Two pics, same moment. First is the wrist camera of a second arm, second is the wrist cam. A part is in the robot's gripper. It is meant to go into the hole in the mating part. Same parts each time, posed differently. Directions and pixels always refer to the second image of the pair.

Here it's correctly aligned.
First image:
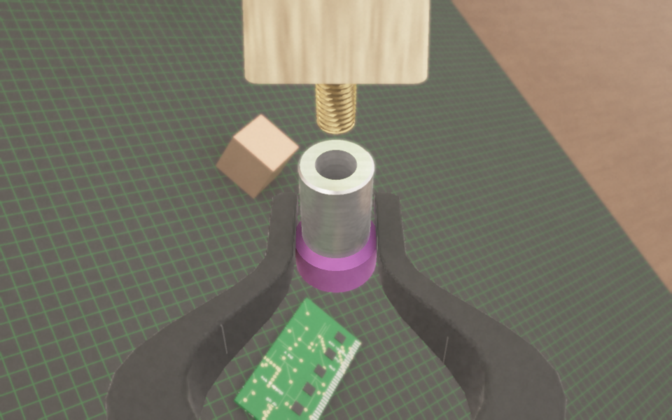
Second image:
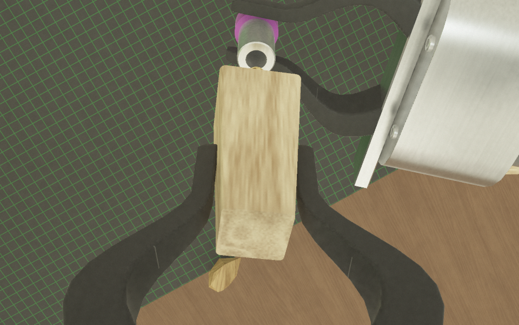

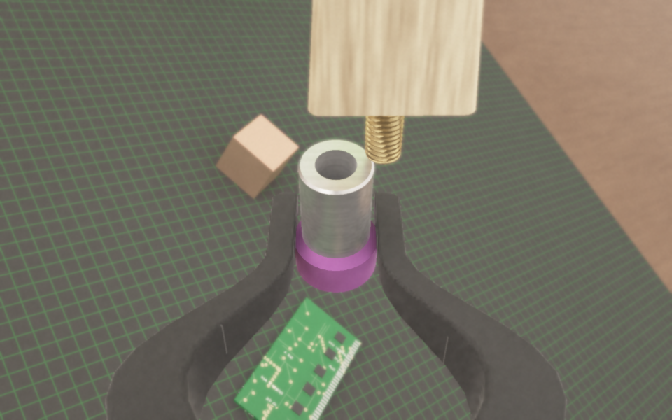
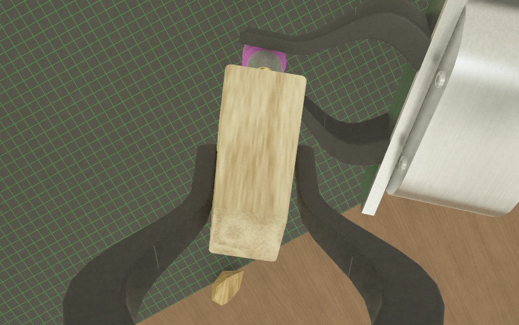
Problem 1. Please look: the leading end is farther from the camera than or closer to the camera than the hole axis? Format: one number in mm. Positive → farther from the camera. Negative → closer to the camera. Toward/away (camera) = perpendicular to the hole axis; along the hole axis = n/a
-8
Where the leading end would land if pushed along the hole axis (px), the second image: (264, 72)
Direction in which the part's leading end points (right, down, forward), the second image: [0.06, -0.65, 0.75]
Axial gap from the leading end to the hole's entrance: 1 mm

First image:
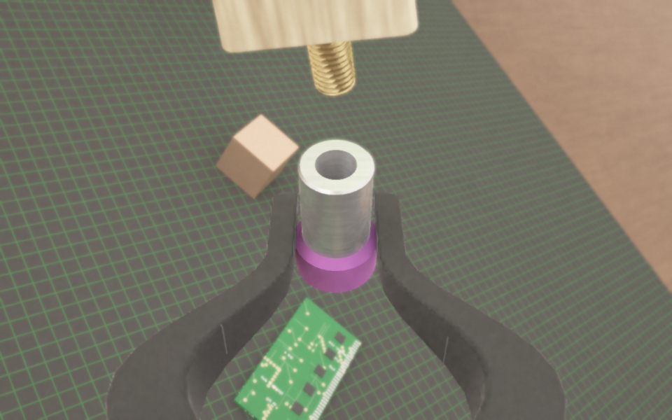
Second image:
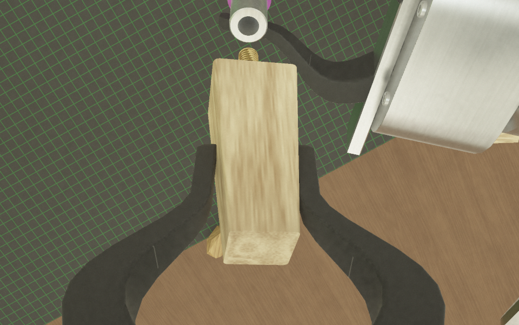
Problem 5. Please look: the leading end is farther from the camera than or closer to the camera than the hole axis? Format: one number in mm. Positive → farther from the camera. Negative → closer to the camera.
0
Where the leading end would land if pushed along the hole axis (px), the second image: (249, 26)
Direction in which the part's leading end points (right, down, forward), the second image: [-0.06, -0.78, 0.62]
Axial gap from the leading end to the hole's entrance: 17 mm
